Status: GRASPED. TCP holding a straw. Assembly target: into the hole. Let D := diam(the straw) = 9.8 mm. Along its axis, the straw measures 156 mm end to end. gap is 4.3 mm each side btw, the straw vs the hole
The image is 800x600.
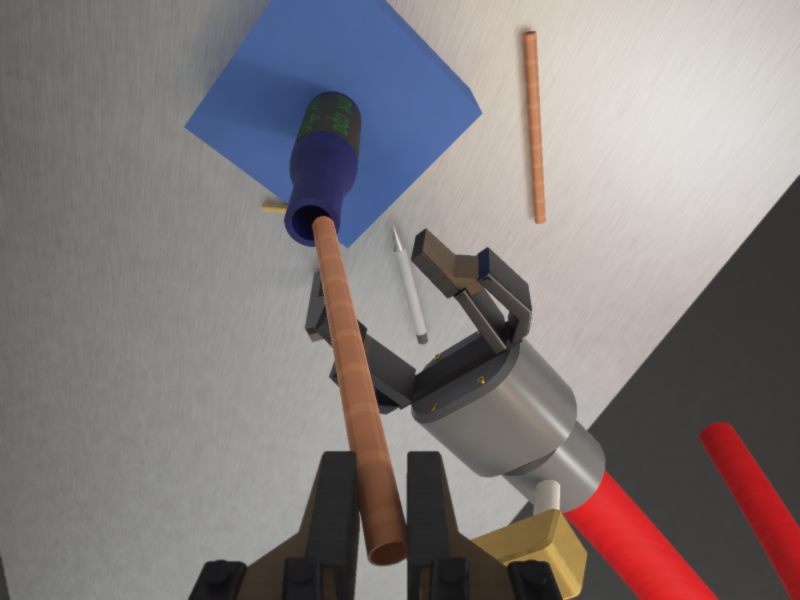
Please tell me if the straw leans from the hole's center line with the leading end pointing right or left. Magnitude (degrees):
left, 9 degrees
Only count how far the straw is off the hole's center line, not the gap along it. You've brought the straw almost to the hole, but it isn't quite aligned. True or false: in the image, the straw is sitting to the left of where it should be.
False
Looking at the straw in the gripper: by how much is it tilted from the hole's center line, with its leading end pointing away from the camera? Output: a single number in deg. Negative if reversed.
4
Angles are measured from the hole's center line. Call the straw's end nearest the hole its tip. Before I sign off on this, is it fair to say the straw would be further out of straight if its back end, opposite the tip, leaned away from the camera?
No
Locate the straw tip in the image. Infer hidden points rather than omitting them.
[323, 226]
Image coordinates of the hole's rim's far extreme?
[309, 240]
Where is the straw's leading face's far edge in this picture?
[321, 235]
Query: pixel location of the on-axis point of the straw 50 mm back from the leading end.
[335, 286]
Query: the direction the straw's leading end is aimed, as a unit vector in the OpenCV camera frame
[-0.21, -0.57, 0.80]
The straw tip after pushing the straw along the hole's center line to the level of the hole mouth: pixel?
[323, 223]
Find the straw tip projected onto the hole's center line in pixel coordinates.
[311, 226]
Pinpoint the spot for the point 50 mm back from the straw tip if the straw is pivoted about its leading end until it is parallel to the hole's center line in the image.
[312, 290]
